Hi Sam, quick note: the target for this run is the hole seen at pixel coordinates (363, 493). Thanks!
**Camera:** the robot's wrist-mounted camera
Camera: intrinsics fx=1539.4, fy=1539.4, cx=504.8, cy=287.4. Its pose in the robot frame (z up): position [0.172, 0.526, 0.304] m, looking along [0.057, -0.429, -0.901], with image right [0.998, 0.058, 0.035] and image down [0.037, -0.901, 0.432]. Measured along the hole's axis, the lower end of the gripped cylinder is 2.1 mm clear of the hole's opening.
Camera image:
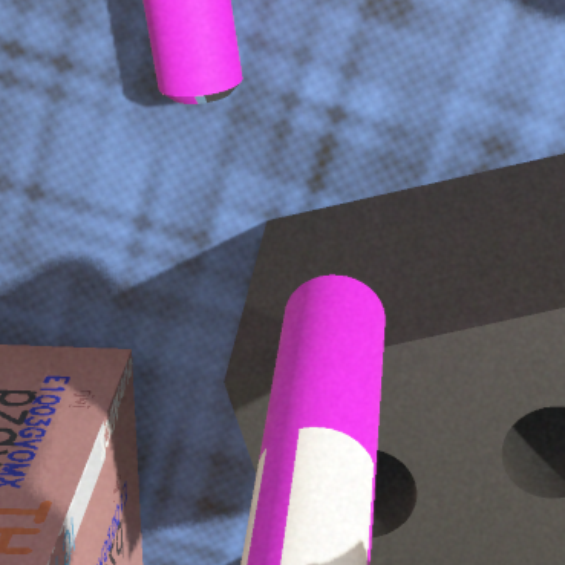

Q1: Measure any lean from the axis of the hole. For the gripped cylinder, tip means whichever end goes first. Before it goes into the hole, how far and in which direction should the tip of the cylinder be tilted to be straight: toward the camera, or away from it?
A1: 4° away from the camera
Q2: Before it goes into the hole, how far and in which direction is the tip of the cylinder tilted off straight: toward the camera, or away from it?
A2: 4° toward the camera
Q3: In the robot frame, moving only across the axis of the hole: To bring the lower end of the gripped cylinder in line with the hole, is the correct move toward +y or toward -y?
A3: -y
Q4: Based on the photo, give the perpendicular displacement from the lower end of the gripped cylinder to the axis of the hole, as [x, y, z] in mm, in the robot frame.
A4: [4.4, -31.8, 0.0]
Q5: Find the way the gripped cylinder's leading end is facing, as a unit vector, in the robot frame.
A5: [-0.01, 0.07, -1.00]
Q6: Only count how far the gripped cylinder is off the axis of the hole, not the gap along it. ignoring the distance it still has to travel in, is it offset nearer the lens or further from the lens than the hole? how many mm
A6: nearer the lens, 31.4 mm
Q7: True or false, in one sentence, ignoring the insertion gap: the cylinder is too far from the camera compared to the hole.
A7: False, it is not too far from the camera.
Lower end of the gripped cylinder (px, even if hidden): [335, 311]
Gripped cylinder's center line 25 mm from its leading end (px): [324, 410]
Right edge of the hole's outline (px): [416, 499]
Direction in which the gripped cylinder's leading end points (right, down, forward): [-0.04, -0.49, 0.87]
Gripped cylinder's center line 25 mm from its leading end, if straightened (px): [323, 399]
